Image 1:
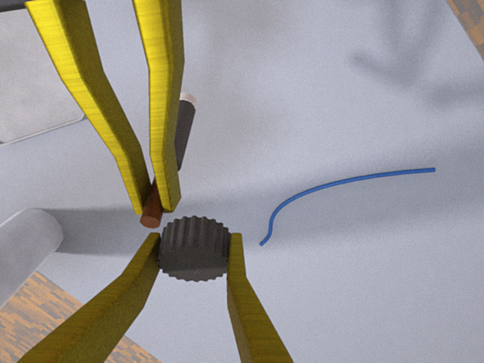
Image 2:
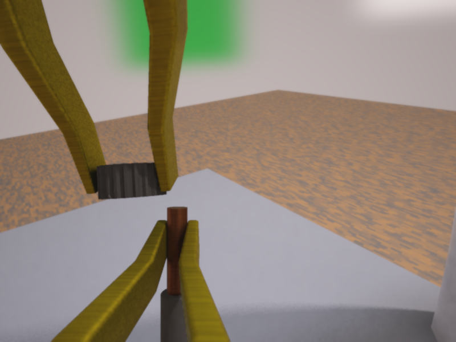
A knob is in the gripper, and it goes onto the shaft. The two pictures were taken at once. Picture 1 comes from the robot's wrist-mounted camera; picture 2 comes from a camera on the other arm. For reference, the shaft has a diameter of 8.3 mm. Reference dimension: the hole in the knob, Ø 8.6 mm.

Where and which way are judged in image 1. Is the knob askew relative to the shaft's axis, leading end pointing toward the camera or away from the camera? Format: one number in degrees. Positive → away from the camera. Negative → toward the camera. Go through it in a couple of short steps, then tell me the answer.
If it were straight, the knob would be seen about 57° from end-on
It's seen about 57° from end-on
Its back end leans 57 - 57 = 0°
So: 0
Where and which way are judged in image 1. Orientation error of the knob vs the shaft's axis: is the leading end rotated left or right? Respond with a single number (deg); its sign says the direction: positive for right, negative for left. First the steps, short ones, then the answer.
Leading end at (196, 235)
10 mm back along its center line: (194, 258)
If it were straight, that would be at (193, 257)
The difference has a component of 1.9 px right
At about 2.64 px/mm, that's 1.9 / 2.64 = 0.7 mm
Its back end leans asin(0.7 / 10) = 4° that way, so its leading end points left
So: -4
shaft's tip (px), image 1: (150, 222)
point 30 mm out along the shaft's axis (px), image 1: (128, 293)
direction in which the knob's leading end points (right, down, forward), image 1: [-0.01, -0.74, 0.67]
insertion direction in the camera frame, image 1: [0.05, -0.73, 0.69]
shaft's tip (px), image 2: (177, 207)
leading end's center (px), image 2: (133, 196)
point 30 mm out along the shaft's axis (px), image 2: (177, 133)
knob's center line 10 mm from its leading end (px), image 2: (132, 172)
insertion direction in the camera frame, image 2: [0.00, 1.00, 0.00]
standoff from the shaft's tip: 4.1 mm
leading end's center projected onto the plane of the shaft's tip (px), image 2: (133, 206)
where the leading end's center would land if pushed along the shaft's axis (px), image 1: (198, 227)
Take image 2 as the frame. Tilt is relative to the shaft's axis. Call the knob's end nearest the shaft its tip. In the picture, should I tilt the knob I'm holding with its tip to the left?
Yes
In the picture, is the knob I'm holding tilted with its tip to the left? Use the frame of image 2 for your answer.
No
